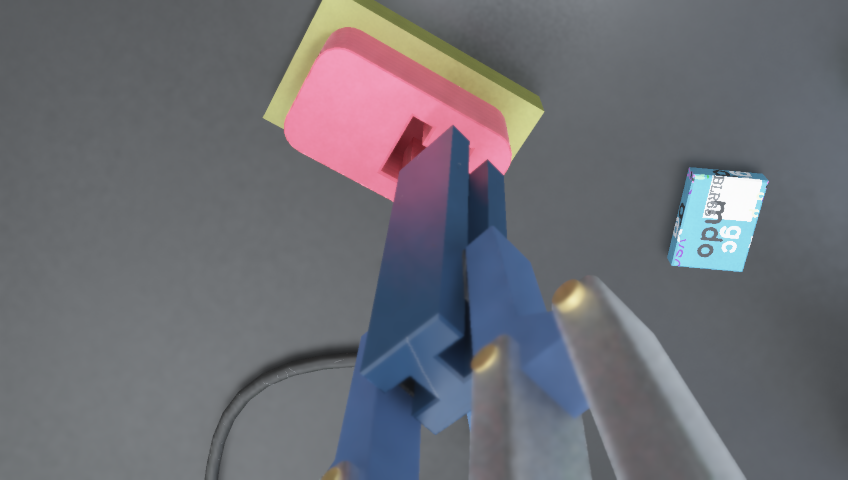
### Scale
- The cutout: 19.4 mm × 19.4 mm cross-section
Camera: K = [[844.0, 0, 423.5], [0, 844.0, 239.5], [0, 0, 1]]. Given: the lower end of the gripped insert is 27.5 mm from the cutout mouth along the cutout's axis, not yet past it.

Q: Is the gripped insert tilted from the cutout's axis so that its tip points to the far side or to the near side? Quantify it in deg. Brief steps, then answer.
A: Tip at (451, 172)
50 mm back along its center line: (444, 274)
If it were straight, that would be at (452, 260)
The difference has a component of 14.5 px to the far side
At about 4.27 px/mm, that's 14.5 / 4.27 = 3.4 mm
Its back end leans asin(3.4 / 50) = 4° that way, so its tip points to the near side
Answer: Near side, 4°

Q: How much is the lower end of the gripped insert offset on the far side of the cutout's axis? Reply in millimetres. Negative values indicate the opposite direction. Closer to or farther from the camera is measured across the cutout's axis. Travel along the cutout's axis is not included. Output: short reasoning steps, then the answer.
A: Tip at (451, 172), cutout at (425, 160)
Gap along the axis ≈ 27.5 mm
Pushed straight in, it lands at (451, 137)
Its miss has a component of 24.1 px to the near side
Scale that way ≈ 3.26 px/mm
Offset = 24.1 / 3.26 = 7.4 mm
Answer: -7.4

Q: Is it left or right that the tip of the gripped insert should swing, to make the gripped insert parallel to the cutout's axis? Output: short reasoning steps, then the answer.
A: Tip at (451, 172)
50 mm back along its center line: (444, 274)
If it were straight, that would be at (452, 260)
The difference has a component of 7.7 px left
At about 4.83 px/mm, that's 7.7 / 4.83 = 1.6 mm
Its back end leans asin(1.6 / 50) = 2° that way, so its tip points right
Answer: Left

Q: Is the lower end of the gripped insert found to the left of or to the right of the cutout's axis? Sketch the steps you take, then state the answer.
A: Tip at (451, 172), cutout at (425, 160)
Gap along the axis ≈ 27.5 mm
Pushed straight in, it lands at (451, 137)
Its miss has a component of 24.9 px right
Scale that way ≈ 3.44 px/mm
Offset = 24.9 / 3.44 = 7.2 mm
Answer: Right

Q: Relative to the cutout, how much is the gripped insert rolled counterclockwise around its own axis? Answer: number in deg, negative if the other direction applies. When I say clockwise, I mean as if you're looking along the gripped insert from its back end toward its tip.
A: -16

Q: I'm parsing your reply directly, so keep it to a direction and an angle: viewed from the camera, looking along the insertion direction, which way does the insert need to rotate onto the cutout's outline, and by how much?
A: counterclockwise 16°
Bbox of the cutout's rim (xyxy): [380, 120, 470, 198]
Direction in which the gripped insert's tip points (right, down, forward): [0.06, -0.50, 0.87]
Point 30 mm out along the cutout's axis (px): (422, 201)
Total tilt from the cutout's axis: 4°
